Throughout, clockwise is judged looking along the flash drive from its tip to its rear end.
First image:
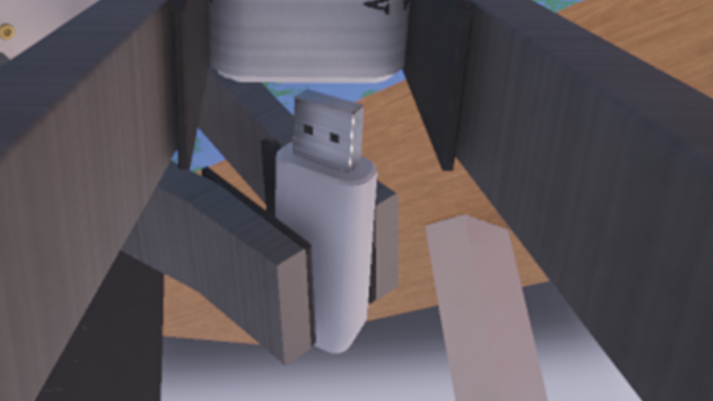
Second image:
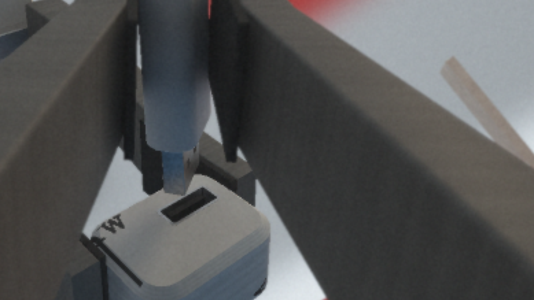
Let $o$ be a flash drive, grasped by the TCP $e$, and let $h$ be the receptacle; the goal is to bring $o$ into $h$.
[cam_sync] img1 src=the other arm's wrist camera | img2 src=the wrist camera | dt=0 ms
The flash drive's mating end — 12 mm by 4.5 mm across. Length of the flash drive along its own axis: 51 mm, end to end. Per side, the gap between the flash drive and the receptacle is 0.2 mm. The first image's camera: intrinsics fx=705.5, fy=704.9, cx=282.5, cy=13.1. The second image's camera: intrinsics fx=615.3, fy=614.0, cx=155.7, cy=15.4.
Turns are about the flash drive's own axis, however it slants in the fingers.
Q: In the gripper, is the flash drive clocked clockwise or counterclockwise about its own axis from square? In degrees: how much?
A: 19° counterclockwise
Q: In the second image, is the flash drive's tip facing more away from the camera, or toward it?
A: away
